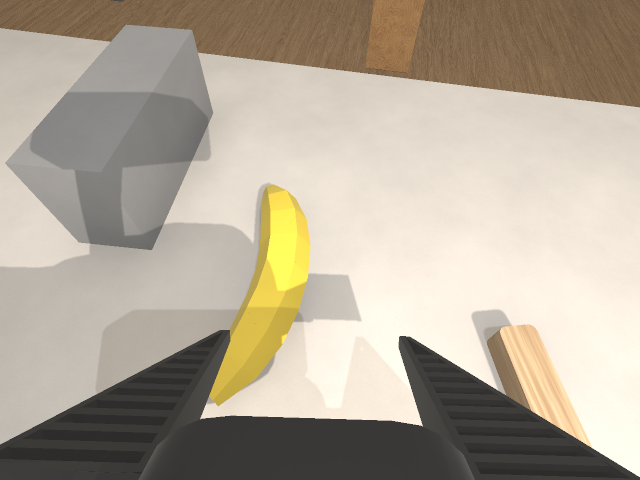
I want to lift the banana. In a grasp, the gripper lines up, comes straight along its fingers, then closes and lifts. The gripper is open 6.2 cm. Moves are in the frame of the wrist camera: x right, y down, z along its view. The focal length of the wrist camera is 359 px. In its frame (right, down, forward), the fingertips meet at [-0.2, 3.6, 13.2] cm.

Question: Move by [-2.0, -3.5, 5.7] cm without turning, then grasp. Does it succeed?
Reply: No

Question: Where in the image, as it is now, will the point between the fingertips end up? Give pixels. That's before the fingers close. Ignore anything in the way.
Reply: [279, 241]

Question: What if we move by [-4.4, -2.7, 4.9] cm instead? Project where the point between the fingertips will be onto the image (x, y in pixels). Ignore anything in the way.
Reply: [229, 259]

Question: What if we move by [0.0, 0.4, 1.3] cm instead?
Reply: [315, 339]

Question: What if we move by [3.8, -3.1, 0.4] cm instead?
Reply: [415, 252]

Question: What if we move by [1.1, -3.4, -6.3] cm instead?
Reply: [365, 252]

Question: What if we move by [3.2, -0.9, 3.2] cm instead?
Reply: [385, 299]

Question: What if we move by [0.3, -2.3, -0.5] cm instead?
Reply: [322, 277]

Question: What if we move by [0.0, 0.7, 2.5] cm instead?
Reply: [316, 338]
